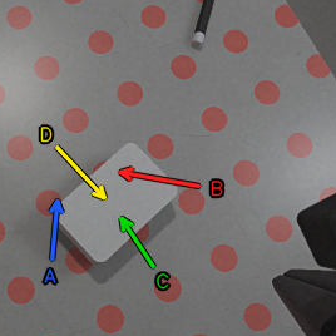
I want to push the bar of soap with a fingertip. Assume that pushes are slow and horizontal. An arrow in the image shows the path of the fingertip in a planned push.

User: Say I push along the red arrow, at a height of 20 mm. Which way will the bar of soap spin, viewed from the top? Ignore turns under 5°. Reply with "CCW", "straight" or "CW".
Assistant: CCW

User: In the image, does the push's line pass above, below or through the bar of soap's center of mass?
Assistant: Above it

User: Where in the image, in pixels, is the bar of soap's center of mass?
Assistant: (113, 204)

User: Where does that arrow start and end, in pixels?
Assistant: From (198, 186) to (120, 172)
